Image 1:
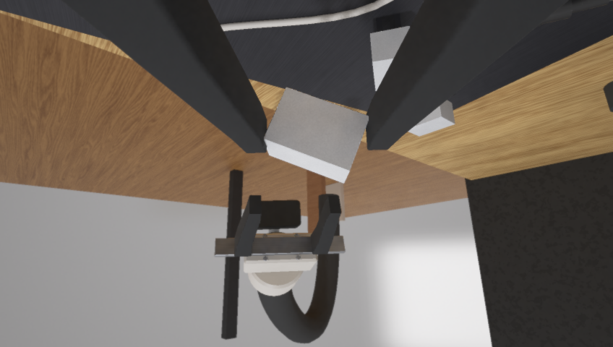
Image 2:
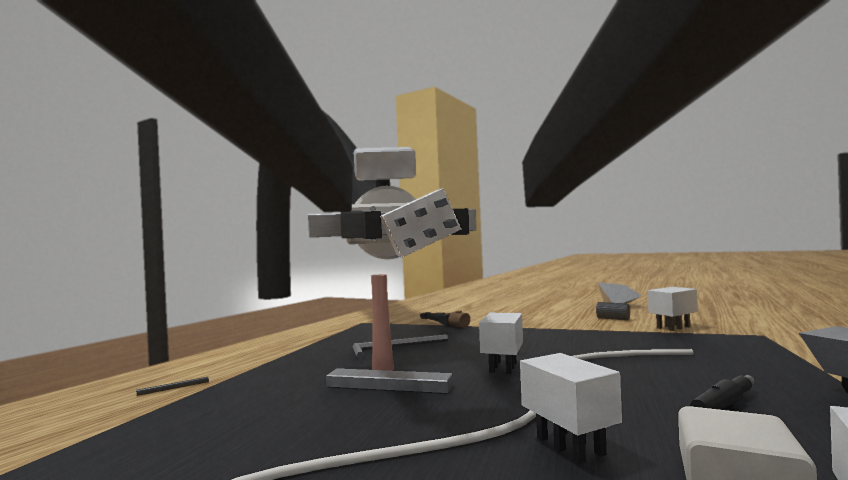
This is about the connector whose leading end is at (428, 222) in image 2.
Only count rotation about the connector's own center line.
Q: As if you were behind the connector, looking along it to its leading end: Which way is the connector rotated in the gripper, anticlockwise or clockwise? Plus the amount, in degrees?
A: clockwise, 23°
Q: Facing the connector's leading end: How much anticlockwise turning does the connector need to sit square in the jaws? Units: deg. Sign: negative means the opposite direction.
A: -23
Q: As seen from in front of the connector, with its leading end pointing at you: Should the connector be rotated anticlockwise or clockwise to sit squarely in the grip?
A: clockwise
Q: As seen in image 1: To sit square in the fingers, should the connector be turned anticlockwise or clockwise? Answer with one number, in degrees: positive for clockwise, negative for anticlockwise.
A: -23
